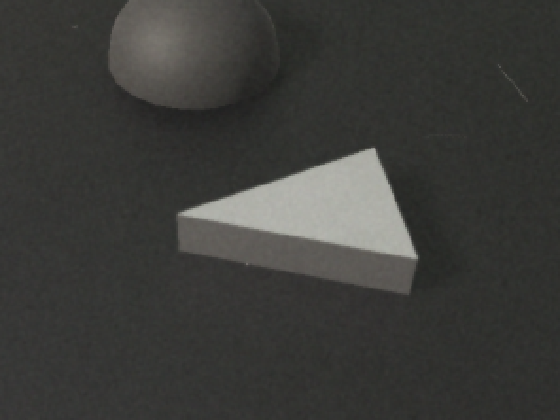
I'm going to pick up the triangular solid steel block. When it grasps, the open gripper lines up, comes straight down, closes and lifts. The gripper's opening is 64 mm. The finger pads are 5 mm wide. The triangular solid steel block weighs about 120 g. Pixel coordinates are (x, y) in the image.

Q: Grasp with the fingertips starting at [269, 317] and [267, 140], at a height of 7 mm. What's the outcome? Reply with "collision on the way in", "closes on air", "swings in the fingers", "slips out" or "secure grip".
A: secure grip
